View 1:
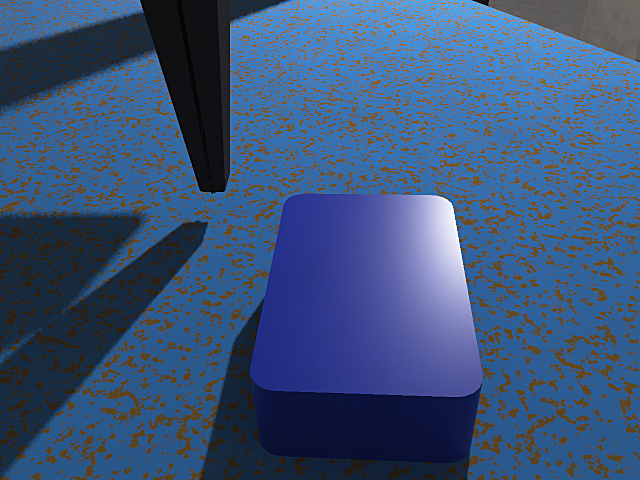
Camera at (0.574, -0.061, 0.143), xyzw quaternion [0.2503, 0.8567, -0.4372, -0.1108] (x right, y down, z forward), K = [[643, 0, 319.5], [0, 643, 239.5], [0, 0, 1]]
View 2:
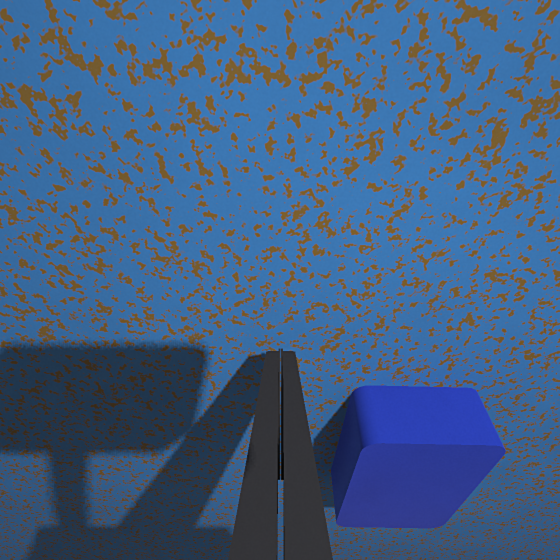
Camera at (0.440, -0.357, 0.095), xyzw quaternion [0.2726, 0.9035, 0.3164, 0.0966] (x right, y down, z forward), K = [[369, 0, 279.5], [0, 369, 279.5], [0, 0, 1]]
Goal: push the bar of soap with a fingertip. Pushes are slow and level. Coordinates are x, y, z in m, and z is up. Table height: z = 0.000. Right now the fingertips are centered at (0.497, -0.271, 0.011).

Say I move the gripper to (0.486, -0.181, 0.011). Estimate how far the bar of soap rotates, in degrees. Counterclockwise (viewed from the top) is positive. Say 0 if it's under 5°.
-19

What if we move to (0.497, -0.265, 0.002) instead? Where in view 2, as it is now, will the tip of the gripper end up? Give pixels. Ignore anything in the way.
(289, 351)
